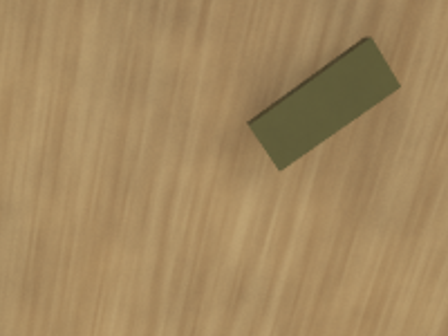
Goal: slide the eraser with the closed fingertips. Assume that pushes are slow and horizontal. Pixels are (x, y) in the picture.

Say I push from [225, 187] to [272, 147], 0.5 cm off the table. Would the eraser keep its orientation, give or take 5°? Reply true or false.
true
